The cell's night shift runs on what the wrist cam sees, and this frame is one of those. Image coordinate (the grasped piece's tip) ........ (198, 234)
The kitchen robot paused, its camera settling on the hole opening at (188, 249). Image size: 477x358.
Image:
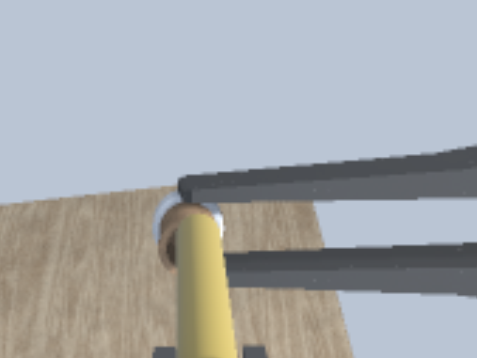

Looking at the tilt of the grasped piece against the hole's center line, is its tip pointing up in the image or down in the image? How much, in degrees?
0°
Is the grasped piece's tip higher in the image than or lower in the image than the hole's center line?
Higher
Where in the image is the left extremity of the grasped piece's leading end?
(176, 234)
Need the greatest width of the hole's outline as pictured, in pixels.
45
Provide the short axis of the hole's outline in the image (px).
43
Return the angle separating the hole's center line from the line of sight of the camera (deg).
15
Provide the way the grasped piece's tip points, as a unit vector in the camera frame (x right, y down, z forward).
[-0.01, -0.24, 0.97]
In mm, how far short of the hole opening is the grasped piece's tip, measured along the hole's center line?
0.2 mm
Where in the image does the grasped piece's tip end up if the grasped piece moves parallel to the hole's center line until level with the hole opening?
(198, 234)
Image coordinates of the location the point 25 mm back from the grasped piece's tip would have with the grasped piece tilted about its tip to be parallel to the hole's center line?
(200, 268)
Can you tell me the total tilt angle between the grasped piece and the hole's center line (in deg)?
0
